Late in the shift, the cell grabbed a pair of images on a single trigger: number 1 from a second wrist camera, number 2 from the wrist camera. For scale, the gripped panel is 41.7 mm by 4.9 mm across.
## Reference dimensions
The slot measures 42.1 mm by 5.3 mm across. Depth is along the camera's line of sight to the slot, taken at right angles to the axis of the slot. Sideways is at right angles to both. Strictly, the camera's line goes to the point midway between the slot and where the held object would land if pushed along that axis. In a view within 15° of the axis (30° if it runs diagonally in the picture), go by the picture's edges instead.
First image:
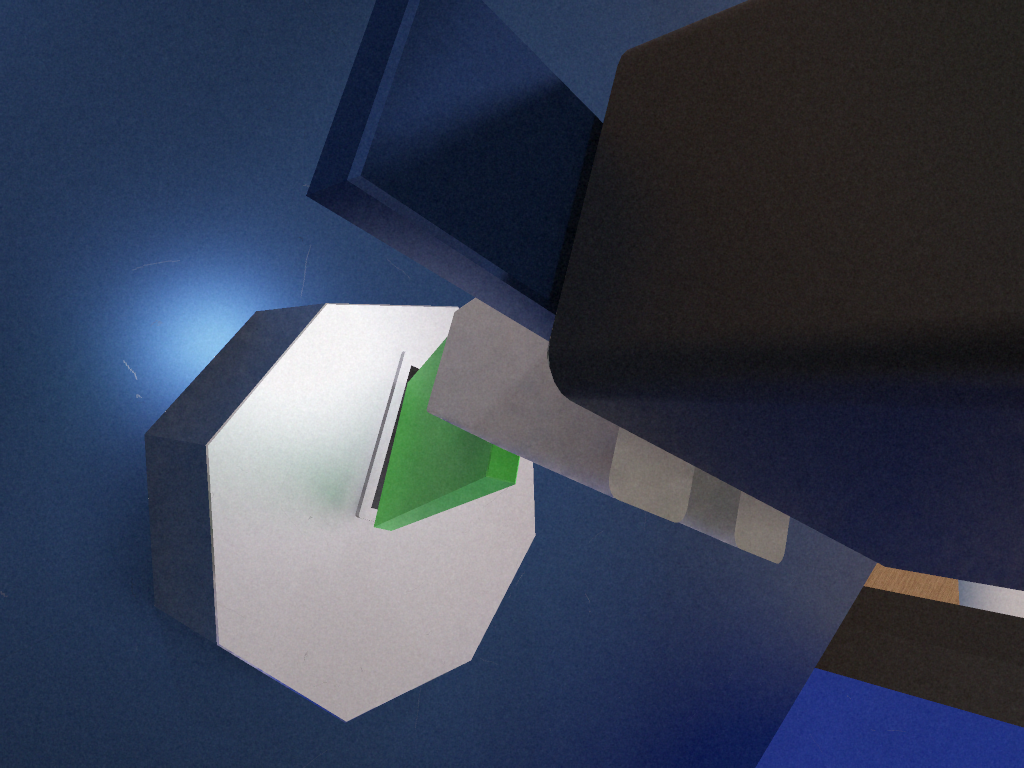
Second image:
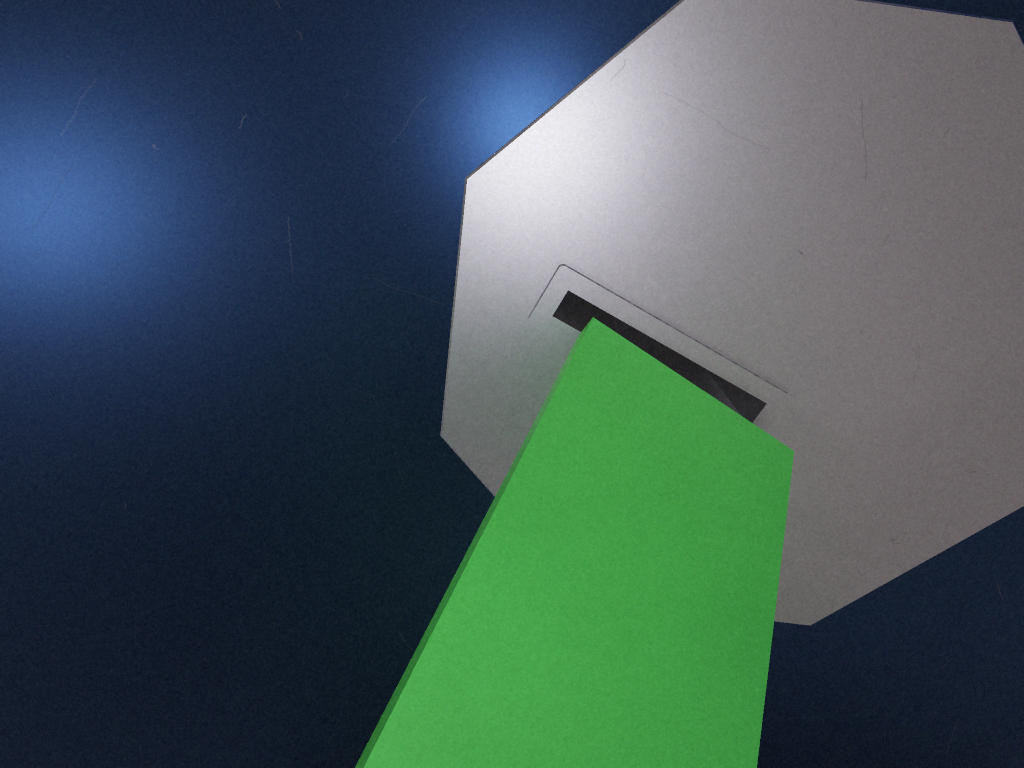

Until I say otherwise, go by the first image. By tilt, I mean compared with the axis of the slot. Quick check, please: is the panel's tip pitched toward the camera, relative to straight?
No
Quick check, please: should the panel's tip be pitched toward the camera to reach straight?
Yes
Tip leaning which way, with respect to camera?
Away from the camera.
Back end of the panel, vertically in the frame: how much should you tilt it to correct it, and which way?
12°, down
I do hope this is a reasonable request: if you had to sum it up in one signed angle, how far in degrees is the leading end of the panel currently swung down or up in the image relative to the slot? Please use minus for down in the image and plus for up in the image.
-12°
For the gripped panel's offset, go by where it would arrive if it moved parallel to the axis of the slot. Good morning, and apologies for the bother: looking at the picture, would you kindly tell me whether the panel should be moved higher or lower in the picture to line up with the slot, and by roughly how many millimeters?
Higher, by 4.8 mm
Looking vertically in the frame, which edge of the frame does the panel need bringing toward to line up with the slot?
The top edge
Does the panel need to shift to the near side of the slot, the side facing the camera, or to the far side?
far
